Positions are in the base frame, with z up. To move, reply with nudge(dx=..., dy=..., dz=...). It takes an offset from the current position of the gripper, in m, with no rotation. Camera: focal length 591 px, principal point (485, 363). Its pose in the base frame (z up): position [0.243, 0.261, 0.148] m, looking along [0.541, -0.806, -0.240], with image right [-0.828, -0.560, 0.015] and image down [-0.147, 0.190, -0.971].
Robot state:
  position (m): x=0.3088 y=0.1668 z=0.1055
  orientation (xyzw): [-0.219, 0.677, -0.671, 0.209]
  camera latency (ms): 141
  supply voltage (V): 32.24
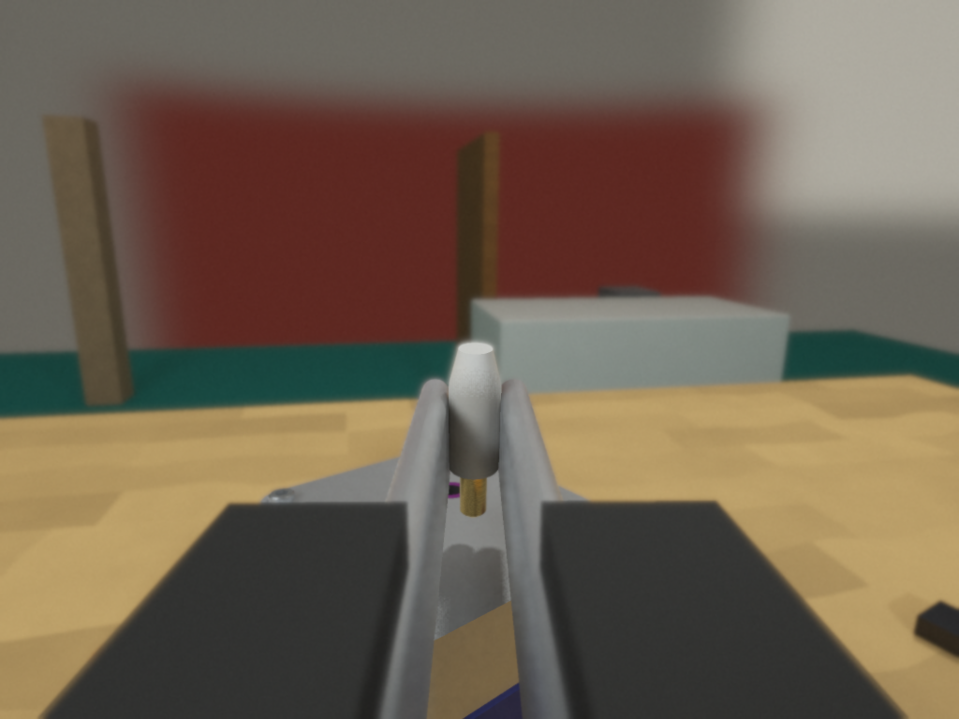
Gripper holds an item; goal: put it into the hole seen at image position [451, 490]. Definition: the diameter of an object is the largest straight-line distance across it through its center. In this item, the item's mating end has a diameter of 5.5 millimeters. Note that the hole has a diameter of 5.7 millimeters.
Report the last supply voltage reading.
32.24 V

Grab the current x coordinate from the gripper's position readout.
0.3088 m
